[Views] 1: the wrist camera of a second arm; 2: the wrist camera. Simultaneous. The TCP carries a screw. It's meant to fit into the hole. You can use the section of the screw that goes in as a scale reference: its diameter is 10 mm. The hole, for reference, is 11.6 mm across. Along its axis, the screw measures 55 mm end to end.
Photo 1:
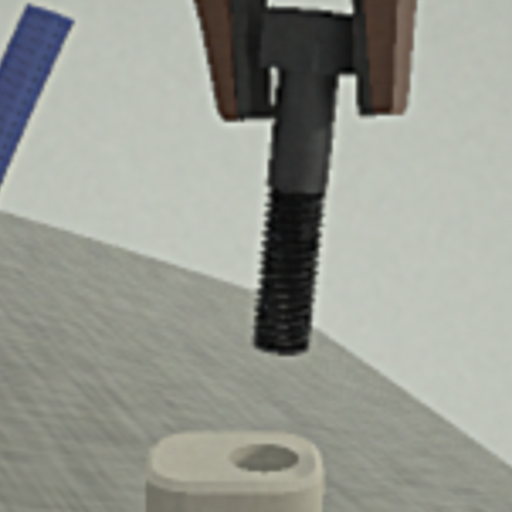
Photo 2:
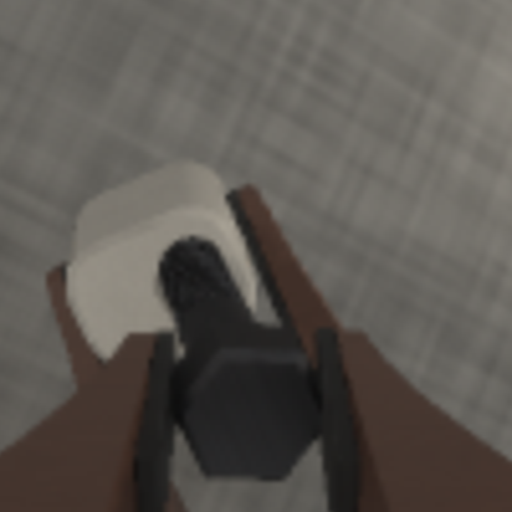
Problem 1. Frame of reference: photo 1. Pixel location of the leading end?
x=280, y=346
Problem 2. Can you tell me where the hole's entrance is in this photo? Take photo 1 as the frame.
x=263, y=457
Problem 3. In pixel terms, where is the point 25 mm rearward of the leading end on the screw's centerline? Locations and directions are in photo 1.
x=295, y=198
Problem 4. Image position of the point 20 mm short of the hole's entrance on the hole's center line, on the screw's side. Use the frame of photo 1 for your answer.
x=265, y=340
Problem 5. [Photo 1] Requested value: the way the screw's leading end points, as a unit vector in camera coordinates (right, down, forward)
[-0.08, 0.92, 0.39]
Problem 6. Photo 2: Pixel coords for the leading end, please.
x=191, y=267
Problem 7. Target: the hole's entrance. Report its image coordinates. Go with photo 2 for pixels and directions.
x=191, y=285
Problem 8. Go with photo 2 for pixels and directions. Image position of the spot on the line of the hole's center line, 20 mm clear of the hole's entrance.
x=195, y=327
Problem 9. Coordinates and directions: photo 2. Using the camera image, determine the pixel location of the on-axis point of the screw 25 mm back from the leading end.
x=215, y=325
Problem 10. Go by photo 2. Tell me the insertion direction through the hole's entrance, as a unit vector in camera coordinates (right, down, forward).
[-0.07, -0.19, 0.98]
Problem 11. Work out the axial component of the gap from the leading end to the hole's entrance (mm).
16.8
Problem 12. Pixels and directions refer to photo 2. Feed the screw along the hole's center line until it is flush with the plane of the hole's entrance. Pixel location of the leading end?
x=187, y=236
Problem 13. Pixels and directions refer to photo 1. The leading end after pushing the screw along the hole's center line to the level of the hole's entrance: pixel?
x=278, y=439
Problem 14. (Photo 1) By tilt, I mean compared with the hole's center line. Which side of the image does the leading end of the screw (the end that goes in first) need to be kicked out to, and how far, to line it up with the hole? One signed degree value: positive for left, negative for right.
-5°
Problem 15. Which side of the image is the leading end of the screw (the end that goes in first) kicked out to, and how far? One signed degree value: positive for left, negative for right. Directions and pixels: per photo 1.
5°
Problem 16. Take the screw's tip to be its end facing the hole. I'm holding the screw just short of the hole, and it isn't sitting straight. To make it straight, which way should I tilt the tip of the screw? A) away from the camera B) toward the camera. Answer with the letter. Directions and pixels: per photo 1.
B
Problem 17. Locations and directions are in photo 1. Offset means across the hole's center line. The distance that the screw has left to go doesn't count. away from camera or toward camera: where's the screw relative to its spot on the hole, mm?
away from camera, 7.9 mm
